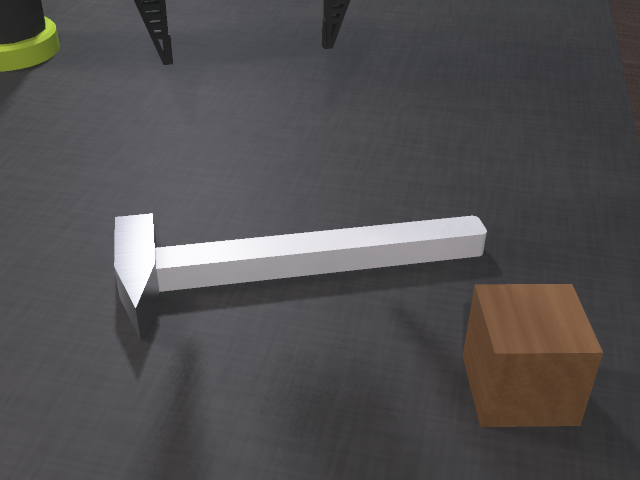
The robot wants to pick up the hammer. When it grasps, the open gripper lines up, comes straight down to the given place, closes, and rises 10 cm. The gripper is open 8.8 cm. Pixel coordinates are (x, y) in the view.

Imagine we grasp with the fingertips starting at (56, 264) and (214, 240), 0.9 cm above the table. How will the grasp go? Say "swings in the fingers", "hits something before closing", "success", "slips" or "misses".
success
